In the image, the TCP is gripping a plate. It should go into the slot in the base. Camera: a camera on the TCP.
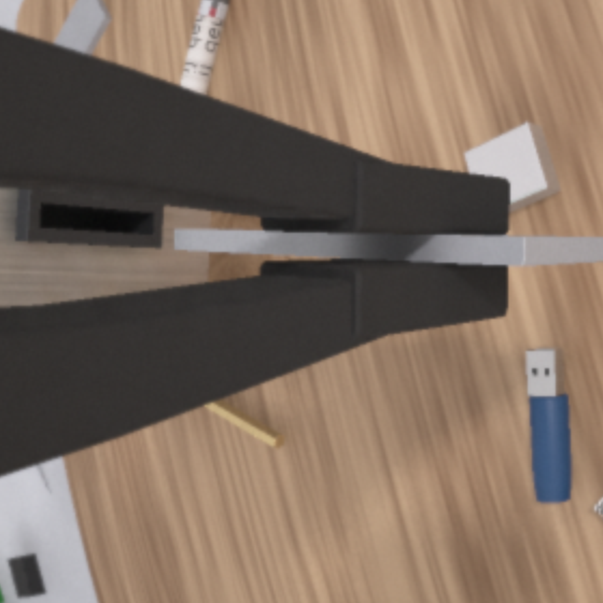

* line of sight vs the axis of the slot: 31°
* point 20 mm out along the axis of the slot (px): [146, 220]
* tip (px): [235, 239]
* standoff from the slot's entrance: 46.9 mm
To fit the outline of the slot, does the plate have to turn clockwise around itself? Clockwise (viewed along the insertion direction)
yes
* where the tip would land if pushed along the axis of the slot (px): [109, 235]
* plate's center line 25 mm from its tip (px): [327, 242]
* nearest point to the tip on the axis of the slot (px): [224, 220]
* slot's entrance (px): [99, 219]
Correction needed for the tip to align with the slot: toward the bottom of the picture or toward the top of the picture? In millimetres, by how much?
3.6 mm up
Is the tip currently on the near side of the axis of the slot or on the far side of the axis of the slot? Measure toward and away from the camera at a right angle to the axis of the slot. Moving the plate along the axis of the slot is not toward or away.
far side
